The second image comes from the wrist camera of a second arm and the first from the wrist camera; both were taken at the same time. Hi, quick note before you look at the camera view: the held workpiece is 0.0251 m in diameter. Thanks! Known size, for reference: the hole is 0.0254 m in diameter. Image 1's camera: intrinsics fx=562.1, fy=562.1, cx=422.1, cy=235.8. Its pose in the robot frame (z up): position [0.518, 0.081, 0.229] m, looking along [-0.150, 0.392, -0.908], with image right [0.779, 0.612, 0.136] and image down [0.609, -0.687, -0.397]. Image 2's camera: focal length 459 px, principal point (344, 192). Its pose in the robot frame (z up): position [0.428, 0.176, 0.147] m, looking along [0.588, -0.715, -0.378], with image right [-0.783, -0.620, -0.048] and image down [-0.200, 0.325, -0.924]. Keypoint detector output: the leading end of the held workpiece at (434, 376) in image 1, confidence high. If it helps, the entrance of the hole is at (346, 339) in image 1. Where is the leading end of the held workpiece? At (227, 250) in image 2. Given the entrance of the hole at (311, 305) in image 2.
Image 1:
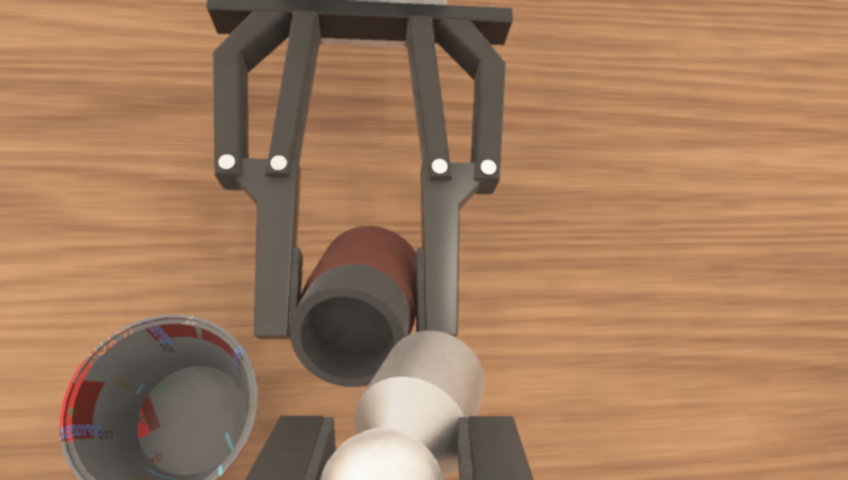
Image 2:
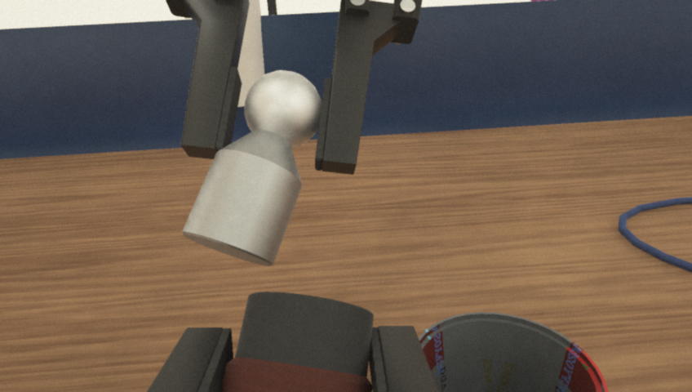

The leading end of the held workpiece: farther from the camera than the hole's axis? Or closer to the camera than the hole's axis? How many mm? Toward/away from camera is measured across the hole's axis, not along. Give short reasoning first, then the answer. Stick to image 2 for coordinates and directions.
Image 2: leading end at (227, 250), hole at (311, 305)
Image 1: leading end at (434, 376), hole at (346, 339)
Let g be the gap along the axis, d the offset away from image 2's camera, and s the offset to the right in image 2
s ≈ -23.7 mm
In image 2 it looks 10.6 mm out along the axis: 0.99 g - 0.14 d - 0.01 s = 10.6
In image 1 it looks 1.2 mm out along the axis: 0.55 g + 0.74 d + 0.4 s = 1.2
Solving: g = 11.3 mm, d = 6.0 mm
Final answer: farther, 6.0 mm
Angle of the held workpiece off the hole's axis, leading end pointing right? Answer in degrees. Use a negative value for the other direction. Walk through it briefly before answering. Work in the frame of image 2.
Leading end at (227, 250)
50 mm back along its center line: (291, 90)
If it were straight, that would be at (266, 93)
The difference has a component of 25.7 px right
At about 3.38 px/mm, that's 25.7 / 3.38 = 7.6 mm
Its rear end leans asin(7.6 / 50) = 9° that way, so its leading end points left
Final answer: -9
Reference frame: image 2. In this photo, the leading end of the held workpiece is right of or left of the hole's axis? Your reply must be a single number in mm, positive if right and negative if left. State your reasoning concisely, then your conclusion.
Leading end at (227, 250), hole at (311, 305)
Gap along the axis ≈ 11.2 mm
Pushed straight in, it lands at (217, 293)
Its miss has a component of 94.7 px left
Scale that way ≈ 4.0 px/mm
Offset = 94.7 / 4.0 = 23.7 mm
Final answer: -23.7
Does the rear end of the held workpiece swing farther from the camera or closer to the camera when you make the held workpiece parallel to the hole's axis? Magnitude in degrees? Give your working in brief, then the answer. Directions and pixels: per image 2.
Leading end at (227, 250)
50 mm back along its center line: (291, 90)
If it were straight, that would be at (266, 93)
The difference has a component of 10.9 px closer to the camera
At about 1.85 px/mm, that's 10.9 / 1.85 = 5.9 mm
Its rear end leans asin(5.9 / 50) = 7° that way, so its leading end points farther from the camera
Final answer: farther, 7°
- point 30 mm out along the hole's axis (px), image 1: (319, 410)
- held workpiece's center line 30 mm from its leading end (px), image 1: (401, 450)
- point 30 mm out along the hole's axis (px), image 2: (329, 195)
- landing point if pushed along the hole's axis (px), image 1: (436, 352)
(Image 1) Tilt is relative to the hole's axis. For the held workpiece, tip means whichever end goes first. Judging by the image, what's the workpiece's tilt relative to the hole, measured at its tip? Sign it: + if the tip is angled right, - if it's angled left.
11°
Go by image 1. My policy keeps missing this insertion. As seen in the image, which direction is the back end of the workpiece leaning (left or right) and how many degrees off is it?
Left, 11 degrees
